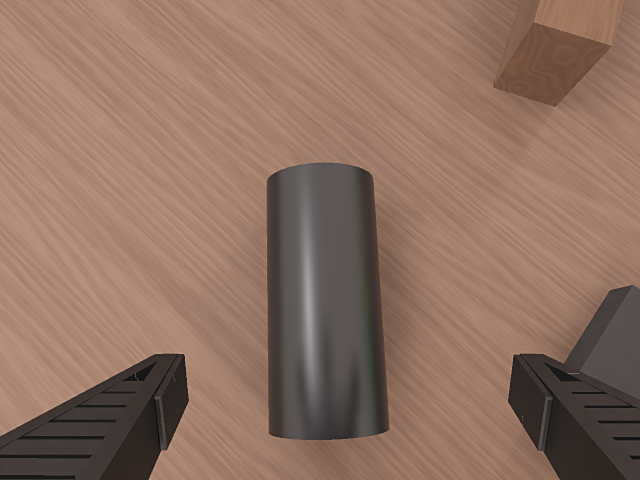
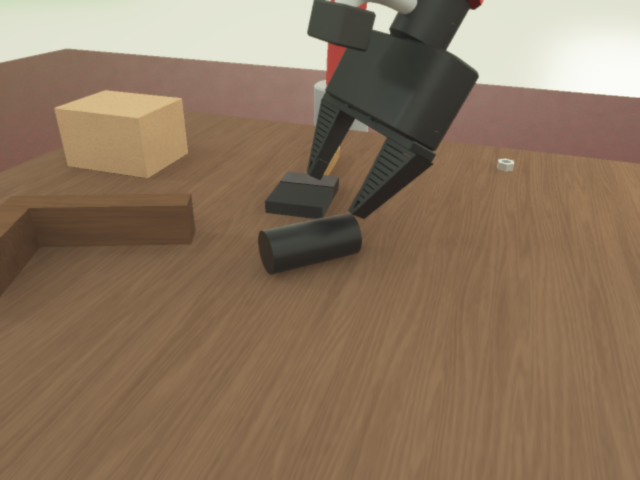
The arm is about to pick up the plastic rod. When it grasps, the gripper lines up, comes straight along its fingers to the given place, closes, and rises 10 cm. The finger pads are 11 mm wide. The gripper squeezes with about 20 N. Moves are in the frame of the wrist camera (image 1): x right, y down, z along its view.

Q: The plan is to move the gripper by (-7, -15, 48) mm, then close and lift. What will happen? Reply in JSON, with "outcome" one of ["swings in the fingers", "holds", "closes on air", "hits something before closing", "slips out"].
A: {"outcome": "holds"}

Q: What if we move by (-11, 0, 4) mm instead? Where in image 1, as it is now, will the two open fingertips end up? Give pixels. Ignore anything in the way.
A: (141, 371) and (450, 372)

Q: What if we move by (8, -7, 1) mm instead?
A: (224, 343) and (544, 343)
